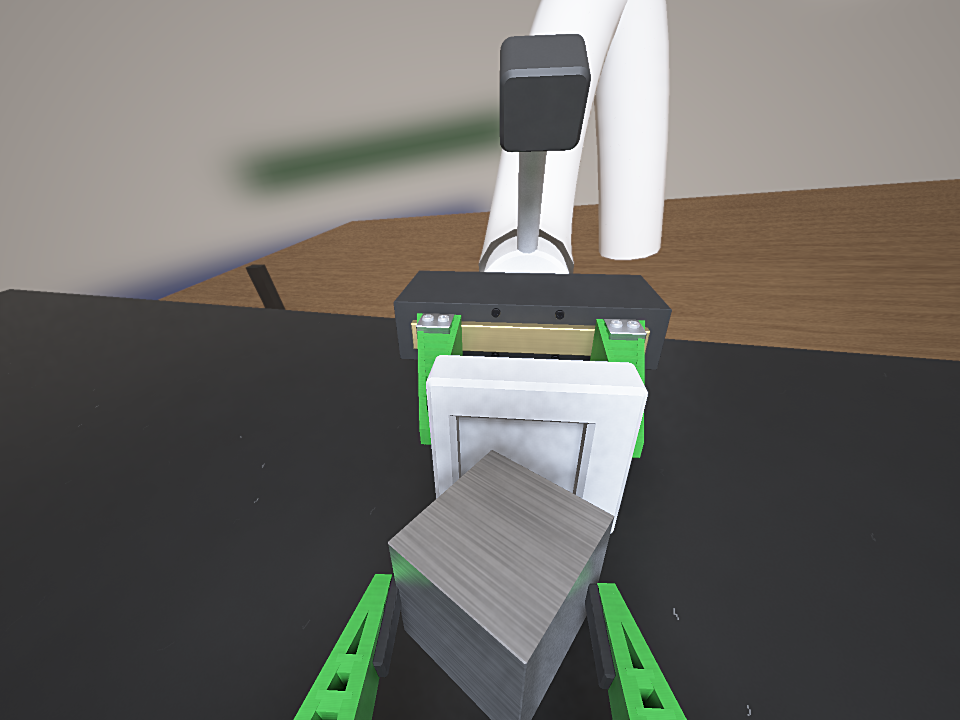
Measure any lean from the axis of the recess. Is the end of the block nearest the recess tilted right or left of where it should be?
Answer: right
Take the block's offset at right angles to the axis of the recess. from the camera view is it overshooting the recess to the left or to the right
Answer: to the right
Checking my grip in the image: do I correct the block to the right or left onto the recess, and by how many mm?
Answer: Left, 7.2 mm
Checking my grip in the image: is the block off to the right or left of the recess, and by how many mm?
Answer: Right, 7.2 mm
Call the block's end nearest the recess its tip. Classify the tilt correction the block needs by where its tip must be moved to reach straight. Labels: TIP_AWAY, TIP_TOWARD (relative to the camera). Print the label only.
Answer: TIP_TOWARD
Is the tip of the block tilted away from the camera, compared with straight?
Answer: Yes
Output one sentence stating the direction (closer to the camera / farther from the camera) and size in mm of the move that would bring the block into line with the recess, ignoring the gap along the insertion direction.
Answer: Move it 1.5 mm farther from the camera.
